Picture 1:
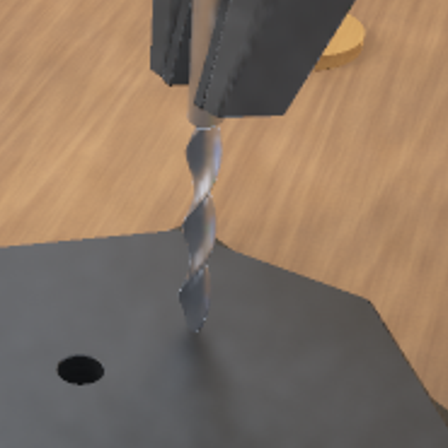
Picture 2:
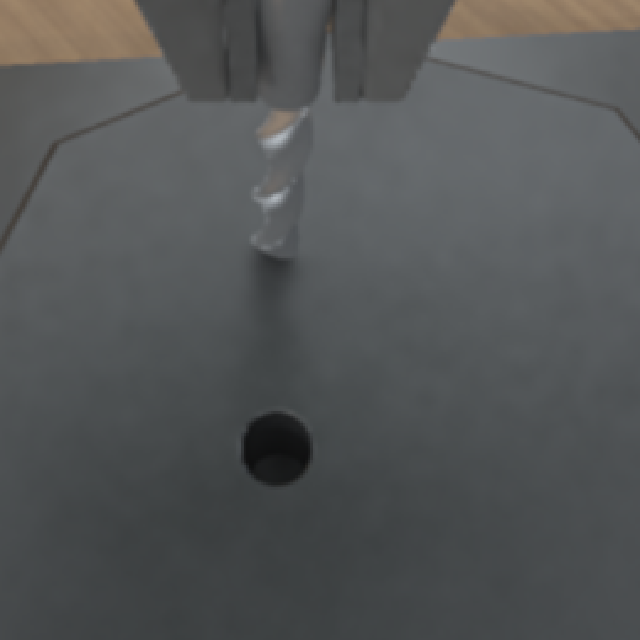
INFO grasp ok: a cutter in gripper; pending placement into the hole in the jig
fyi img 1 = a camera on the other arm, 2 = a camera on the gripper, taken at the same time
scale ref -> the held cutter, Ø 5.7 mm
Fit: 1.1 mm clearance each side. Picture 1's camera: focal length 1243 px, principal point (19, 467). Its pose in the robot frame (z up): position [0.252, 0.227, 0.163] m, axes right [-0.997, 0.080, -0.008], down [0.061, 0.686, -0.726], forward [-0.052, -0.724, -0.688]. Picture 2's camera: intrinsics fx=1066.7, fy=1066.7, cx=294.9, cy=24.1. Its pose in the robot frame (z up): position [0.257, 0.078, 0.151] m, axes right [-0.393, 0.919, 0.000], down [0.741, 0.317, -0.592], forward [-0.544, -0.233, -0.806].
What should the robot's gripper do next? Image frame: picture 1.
Tilt the cutter's upper end 2.3° right and 4.8° to the far side, pivoting on its lower end. Shift the cutter 18.7 mm left and 13.4 mm to the near side. Then push it straight in.

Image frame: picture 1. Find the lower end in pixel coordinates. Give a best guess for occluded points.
(193, 321)

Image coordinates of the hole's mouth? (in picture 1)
(80, 369)

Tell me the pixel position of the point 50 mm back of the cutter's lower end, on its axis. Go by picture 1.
(209, 63)

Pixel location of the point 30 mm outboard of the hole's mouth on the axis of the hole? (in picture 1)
(85, 217)

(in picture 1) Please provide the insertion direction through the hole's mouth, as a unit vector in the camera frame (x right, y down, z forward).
[0.01, 0.73, 0.69]

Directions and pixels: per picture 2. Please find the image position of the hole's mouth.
(276, 447)

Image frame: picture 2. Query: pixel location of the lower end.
(274, 245)

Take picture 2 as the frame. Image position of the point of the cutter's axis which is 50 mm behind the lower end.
(292, 31)

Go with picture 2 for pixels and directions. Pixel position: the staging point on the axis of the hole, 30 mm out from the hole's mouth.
(271, 353)

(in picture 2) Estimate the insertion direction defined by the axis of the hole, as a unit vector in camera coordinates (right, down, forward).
[0.00, 0.59, 0.81]

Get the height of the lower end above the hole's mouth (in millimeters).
1.6 mm

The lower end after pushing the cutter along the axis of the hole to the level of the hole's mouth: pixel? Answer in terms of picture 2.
(274, 251)

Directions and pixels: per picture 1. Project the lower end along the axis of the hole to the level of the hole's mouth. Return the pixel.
(192, 329)

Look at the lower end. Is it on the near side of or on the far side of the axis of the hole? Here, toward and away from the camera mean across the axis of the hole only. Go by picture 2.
far side

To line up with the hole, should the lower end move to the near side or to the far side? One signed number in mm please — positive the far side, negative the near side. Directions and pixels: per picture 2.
-23.0
